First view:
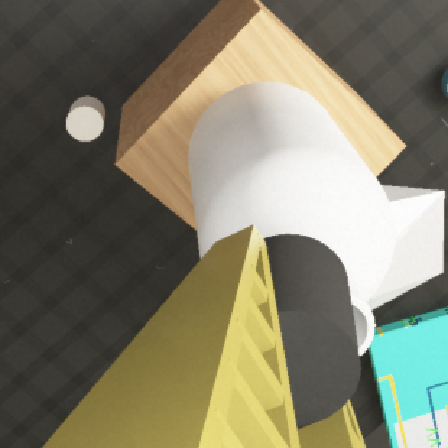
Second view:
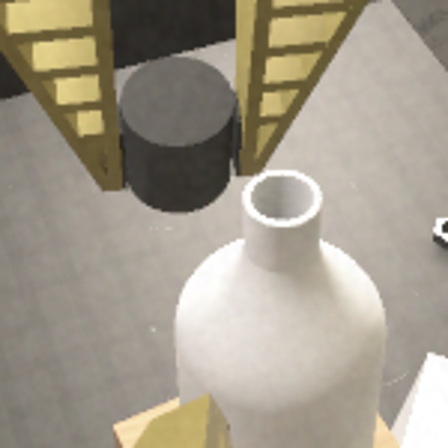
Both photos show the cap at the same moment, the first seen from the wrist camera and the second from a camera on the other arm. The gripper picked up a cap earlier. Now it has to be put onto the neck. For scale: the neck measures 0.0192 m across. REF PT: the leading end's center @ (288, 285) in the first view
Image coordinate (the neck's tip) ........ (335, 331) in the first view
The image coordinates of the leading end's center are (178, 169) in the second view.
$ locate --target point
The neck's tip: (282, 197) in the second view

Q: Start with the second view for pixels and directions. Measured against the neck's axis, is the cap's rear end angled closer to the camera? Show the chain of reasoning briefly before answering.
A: If it were straight, the cap would be seen about 45° from end-on
It's seen about 35° from end-on
Its rear end leans 45 - 35 = 10° closer to the camera, so its leading end points farther from the camera
Answer: Yes

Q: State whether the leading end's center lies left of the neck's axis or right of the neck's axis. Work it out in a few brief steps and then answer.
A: Leading end at (178, 169), neck at (282, 197)
Gap along the axis ≈ 15.7 mm
Pushed straight on, it lands at (181, 215)
Its miss has a component of 101.7 px left
Scale that way ≈ 4.14 px/mm
Offset = 101.7 / 4.14 = 24.6 mm
Answer: Left

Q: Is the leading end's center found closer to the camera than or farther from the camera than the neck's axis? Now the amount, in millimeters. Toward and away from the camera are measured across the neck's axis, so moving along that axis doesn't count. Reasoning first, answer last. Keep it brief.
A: The second view: leading end at (178, 169), neck at (282, 197)
The first view: leading end at (288, 285), neck at (335, 331)
Let g be the gap along the axis, d the offset away from the second view's camera, and s the offset to the right in the second view
s ≈ -24.6 mm
In the second view it looks 5.8 mm out along the axis: 0.69 g + 0.73 d + 0.04 s = 5.8
In the first view it looks -5.3 mm across the axis (right is positive): 1.0 d = -5.3
Solving: g = 15.4 mm, d = -5.3 mm
Answer: 5.3 mm closer

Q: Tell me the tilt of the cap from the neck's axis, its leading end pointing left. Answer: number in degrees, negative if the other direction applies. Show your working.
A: Leading end at (178, 169)
20 mm back along its center line: (177, 117)
If it were straight, that would be at (174, 106)
The difference has a component of 3.2 px right
At about 4.55 px/mm, that's 3.2 / 4.55 = 0.7 mm
Its rear end leans asin(0.7 / 20) = 2° that way, so its leading end points left
Answer: 2

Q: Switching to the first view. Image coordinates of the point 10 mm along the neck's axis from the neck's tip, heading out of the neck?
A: (344, 355)

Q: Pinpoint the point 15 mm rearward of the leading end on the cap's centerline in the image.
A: (289, 330)

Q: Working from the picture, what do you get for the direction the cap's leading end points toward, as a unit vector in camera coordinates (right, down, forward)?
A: [0.00, -0.36, 0.93]

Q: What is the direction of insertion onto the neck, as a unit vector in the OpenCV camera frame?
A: [-0.15, -0.27, 0.95]

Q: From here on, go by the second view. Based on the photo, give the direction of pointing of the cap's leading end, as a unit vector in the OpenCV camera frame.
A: [-0.01, 0.58, 0.81]

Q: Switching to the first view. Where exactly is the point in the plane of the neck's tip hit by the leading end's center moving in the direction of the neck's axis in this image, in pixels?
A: (277, 251)
